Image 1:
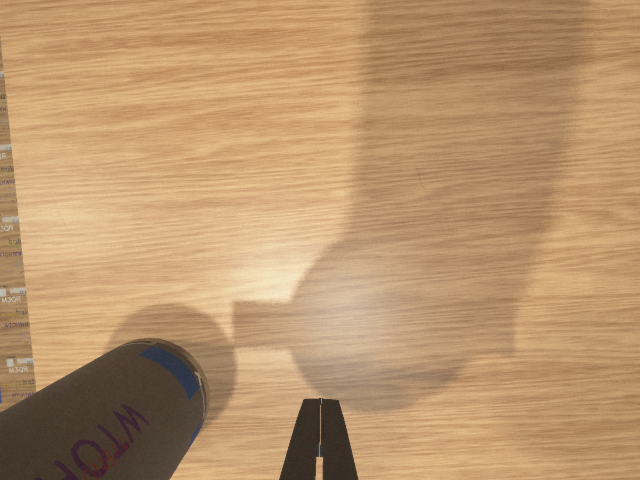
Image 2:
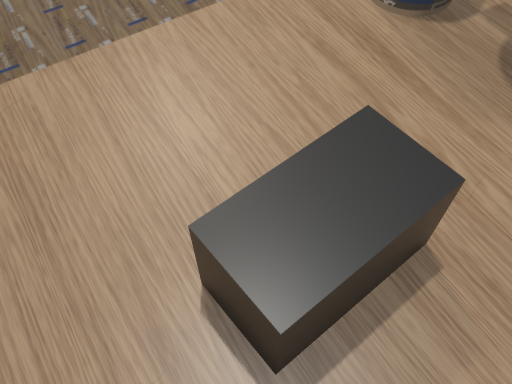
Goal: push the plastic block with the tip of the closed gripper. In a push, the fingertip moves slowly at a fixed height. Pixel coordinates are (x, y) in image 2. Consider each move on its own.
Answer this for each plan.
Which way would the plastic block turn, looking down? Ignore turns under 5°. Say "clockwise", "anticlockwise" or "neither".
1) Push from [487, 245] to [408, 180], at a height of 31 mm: anticlockwise
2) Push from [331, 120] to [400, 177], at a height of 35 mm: clockwise
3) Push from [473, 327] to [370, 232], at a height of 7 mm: anticlockwise
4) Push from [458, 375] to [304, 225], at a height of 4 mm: anticlockwise
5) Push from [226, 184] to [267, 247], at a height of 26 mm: anticlockwise
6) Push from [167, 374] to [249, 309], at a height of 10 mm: neither
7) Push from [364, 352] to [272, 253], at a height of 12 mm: clockwise
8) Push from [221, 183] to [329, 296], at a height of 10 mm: anticlockwise
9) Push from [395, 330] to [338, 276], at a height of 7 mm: neither
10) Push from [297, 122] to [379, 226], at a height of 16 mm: clockwise
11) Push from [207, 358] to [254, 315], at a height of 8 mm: neither
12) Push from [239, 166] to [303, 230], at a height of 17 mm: neither
